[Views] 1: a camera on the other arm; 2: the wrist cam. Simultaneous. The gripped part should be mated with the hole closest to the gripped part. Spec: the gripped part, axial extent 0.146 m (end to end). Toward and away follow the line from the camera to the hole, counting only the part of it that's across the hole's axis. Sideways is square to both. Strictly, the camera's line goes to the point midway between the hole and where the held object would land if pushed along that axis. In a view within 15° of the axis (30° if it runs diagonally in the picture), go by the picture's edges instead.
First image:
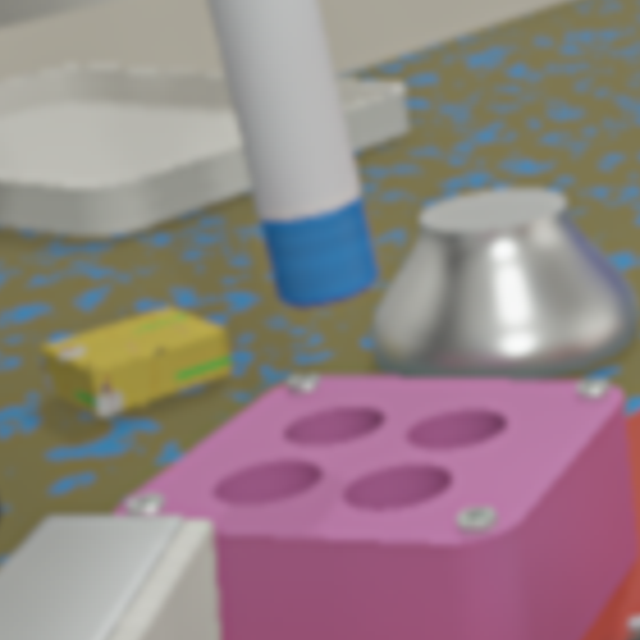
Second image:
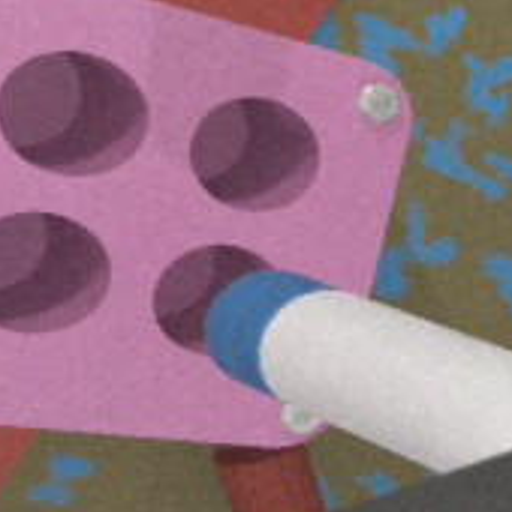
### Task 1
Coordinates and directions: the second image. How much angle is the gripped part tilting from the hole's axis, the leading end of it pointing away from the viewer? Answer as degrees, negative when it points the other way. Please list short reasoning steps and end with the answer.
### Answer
Leading end at (267, 327)
30 mm back along its center line: (395, 378)
If it were straight, that would be at (370, 381)
The difference has a component of 20.1 px away from the viewer
At about 8.32 px/mm, that's 20.1 / 8.32 = 2.4 mm
Its rear end leans asin(2.4 / 30) = 5° that way, so its leading end points toward the viewer
Answer: -5
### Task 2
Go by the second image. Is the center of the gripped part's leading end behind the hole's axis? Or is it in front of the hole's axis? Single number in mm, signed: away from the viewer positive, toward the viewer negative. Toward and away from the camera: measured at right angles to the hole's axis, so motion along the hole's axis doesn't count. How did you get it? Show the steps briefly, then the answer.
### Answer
The second image: leading end at (267, 327), hole at (220, 300)
The first image: leading end at (330, 291), hole at (335, 425)
Let g be the gap along the axis, d the offset away from the second image's camera, and s the offset downward in the second image
s ≈ 0.2 mm
In the second image it looks 6.0 mm out along the axis: 0.38 g + 0.93 d = 6.0
In the first image it looks 20.5 mm out along the axis: 0.93 g + 0.28 d + 0.22 s = 20.5
Solving: g = 22.9 mm, d = -2.9 mm
Answer: -2.9
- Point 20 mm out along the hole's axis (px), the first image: (319, 306)
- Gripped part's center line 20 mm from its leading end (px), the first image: (301, 170)
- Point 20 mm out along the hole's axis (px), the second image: (279, 331)
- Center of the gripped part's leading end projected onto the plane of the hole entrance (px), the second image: (200, 291)
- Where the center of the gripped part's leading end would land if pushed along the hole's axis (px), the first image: (347, 428)
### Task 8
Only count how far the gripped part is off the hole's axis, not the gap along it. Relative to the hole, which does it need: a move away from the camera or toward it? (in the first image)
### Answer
away
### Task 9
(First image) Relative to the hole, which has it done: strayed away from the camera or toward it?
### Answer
toward
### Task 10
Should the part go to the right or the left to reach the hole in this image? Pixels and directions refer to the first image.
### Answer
The left
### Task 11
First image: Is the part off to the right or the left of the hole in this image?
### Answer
The right
